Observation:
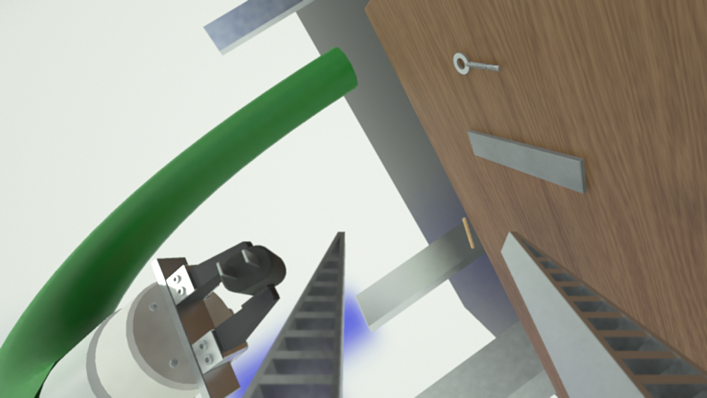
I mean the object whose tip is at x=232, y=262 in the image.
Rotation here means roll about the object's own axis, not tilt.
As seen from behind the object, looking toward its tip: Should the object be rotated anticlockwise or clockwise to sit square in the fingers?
clockwise

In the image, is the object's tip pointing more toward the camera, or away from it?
toward

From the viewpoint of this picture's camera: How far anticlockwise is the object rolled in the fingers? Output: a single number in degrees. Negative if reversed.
-5
